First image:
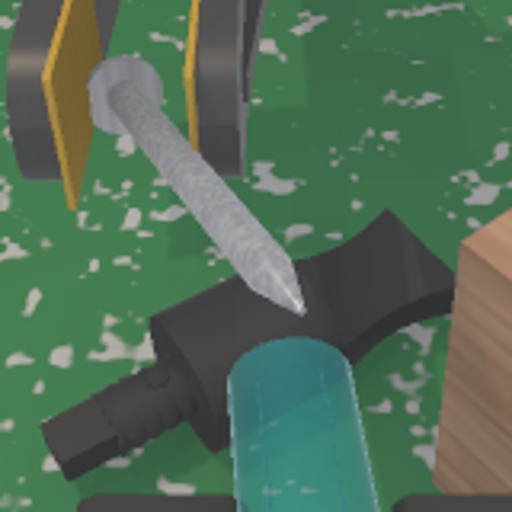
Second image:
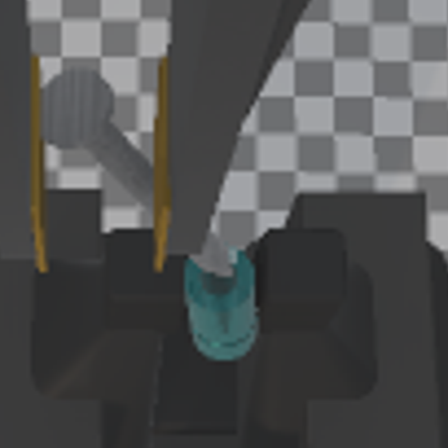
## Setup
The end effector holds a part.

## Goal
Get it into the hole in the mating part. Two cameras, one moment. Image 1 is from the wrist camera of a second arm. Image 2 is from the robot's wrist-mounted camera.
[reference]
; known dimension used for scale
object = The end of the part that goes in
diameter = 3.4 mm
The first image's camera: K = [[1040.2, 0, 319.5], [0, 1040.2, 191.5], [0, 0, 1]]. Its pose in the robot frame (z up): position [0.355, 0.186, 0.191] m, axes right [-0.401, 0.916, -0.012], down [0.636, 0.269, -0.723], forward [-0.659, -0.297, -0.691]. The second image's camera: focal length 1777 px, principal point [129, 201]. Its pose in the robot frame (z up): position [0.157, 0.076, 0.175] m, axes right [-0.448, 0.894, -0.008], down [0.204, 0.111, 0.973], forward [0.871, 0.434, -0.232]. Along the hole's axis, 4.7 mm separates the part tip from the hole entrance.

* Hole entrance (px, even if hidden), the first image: [289, 381]
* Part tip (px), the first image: [302, 311]
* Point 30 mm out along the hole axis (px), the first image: [252, 111]
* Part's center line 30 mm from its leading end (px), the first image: [151, 129]
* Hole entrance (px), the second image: [219, 277]
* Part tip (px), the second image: [230, 275]
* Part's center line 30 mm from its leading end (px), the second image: [111, 149]
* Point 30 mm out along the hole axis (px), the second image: [210, 185]
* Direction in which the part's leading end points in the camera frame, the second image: [0.41, 0.42, 0.81]
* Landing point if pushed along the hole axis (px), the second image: [231, 287]
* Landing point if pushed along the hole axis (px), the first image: [310, 365]
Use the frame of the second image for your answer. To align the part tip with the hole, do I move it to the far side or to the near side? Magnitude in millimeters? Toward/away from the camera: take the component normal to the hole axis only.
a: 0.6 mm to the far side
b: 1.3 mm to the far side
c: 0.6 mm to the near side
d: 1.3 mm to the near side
b
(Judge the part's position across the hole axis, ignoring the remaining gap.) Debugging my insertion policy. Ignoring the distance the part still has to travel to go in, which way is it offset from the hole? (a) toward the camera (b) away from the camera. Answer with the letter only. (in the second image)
a
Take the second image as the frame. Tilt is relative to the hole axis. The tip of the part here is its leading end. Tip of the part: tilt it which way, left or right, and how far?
19° to the left
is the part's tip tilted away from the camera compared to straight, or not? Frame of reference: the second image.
no
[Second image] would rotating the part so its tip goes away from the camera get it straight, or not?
yes
